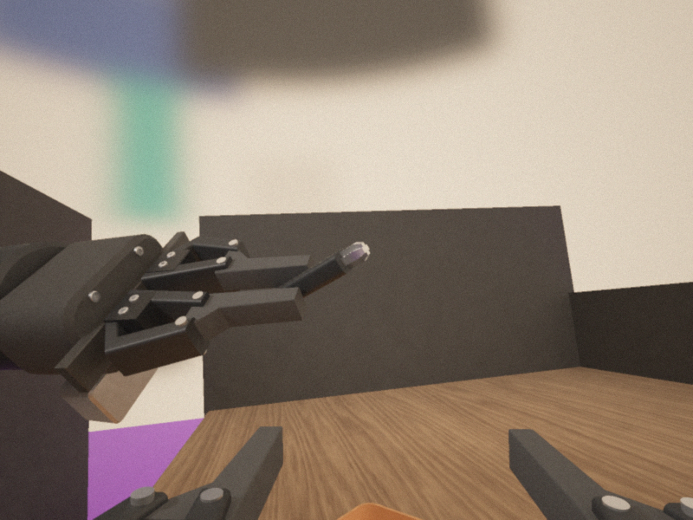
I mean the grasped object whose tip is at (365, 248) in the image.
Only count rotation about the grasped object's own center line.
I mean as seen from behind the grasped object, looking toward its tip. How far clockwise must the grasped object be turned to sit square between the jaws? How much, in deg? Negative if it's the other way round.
+24
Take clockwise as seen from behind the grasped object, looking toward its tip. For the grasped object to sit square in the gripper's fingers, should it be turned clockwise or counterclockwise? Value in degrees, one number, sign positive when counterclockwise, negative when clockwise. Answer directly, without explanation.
-24
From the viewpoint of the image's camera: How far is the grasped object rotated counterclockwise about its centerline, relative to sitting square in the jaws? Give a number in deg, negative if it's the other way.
-24
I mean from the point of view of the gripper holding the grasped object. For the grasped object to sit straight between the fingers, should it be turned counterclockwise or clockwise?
clockwise
